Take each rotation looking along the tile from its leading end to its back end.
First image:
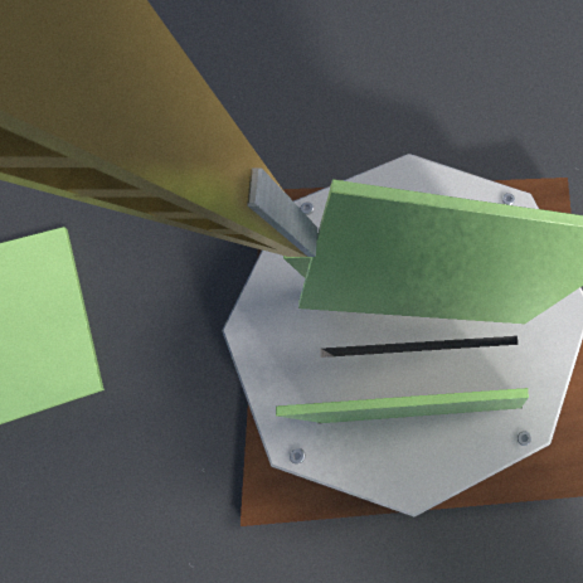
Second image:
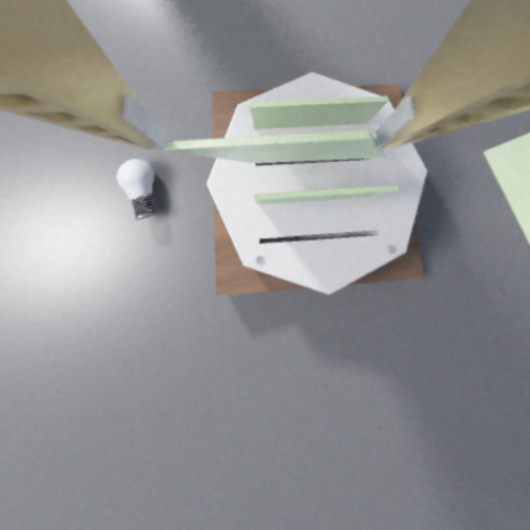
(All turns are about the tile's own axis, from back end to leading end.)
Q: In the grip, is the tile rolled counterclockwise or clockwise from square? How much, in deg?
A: 0.8° clockwise

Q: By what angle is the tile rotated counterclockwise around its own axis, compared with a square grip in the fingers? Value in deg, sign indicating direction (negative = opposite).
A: -0.8
